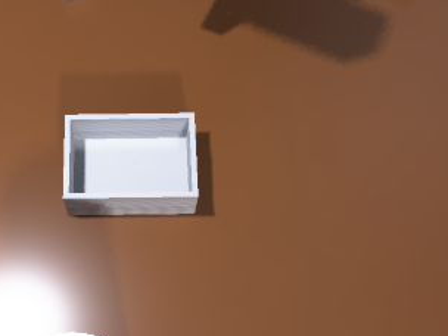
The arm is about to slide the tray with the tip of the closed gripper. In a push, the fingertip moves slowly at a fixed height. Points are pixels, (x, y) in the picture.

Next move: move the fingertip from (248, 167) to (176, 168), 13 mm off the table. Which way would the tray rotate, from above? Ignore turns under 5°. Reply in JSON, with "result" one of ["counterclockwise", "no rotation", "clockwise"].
{"result": "no rotation"}
